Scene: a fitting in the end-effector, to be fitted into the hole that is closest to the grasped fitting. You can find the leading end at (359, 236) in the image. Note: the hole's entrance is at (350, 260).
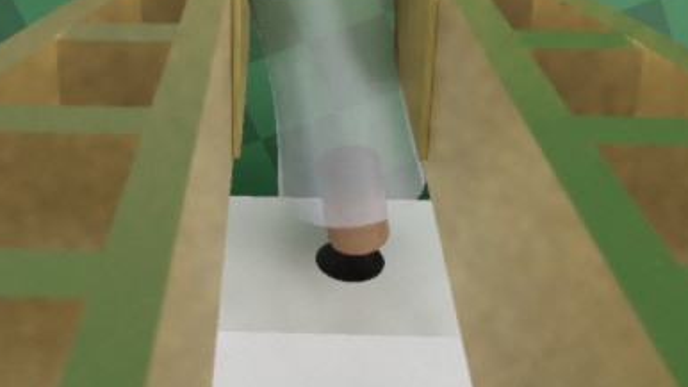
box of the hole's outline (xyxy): [315, 239, 384, 282]
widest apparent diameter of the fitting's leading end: 61 px
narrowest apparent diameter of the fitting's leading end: 37 px
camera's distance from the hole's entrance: 12.8 cm
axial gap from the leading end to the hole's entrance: 3 mm
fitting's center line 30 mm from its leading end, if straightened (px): (369, 19)
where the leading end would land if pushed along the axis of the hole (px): (358, 256)
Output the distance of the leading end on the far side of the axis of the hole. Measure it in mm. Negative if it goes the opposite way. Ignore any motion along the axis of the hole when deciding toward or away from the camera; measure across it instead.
1
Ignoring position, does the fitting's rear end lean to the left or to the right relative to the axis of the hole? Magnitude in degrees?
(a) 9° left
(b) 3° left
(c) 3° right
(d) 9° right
a
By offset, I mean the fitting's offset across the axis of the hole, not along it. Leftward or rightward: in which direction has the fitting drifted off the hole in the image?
Rightward
